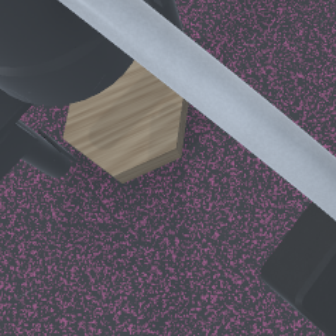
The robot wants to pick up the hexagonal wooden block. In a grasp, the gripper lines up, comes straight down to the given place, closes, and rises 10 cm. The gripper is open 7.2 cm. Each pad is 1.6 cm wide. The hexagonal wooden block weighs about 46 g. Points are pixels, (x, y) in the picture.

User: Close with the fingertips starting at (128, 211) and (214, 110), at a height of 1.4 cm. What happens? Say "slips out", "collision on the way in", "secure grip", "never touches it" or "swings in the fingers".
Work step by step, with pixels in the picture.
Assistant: Way in: clear.
The fingers overlap it by 0.9 cm from their tips.
They meet a corner or a slope.
That's too steep for friction to hold.
Answer: slips out
